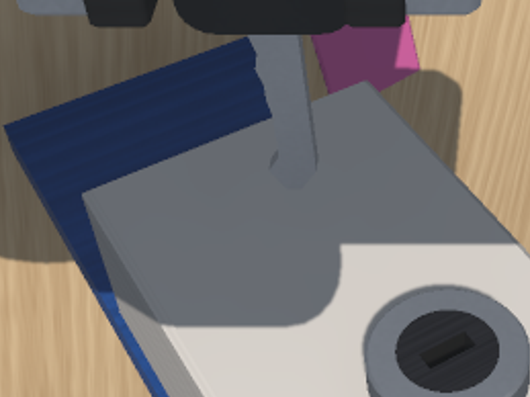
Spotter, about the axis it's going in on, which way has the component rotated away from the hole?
Clockwise

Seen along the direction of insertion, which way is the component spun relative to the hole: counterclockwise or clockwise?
It's spun clockwise.

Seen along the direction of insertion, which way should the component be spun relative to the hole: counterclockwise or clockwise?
It should be spun counterclockwise.

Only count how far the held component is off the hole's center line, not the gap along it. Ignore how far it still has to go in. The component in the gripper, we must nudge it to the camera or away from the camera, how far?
To the camera, 23.2 mm.

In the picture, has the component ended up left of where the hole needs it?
Yes

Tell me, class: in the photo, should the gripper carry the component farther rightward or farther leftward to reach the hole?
It should carry it farther rightward.
